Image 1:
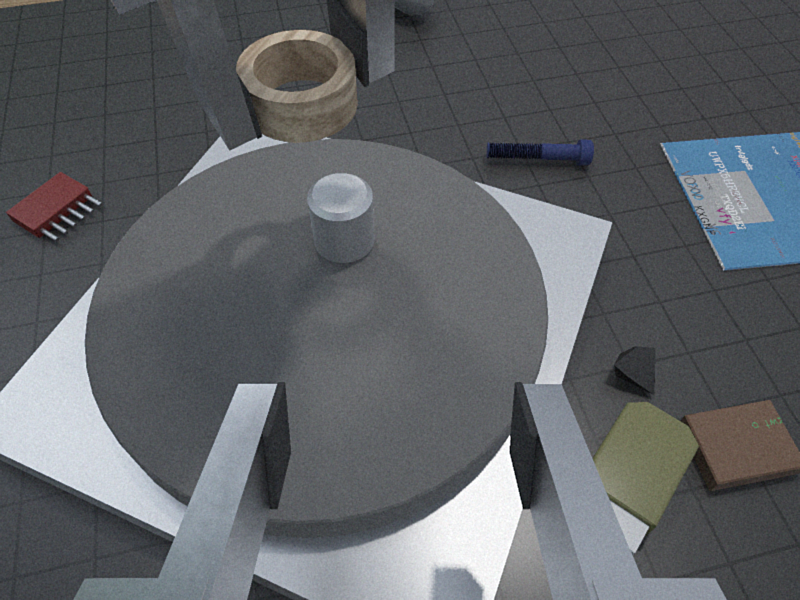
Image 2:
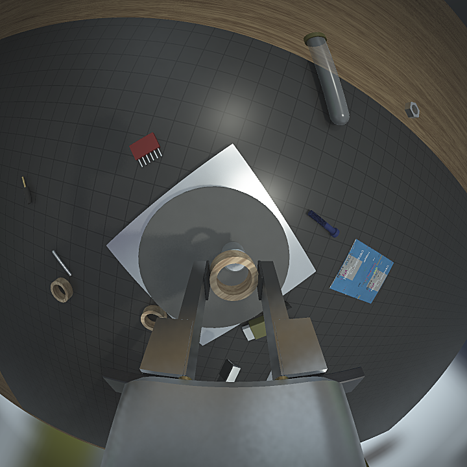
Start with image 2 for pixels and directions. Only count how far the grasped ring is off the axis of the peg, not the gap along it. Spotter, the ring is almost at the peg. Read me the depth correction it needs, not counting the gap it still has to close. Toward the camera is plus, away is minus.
-8.0 mm
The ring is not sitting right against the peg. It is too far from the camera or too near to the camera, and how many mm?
Too near to the camera, by 8.0 mm.
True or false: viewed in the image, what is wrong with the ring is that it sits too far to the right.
False
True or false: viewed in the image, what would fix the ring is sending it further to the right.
True
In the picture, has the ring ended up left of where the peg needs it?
Yes
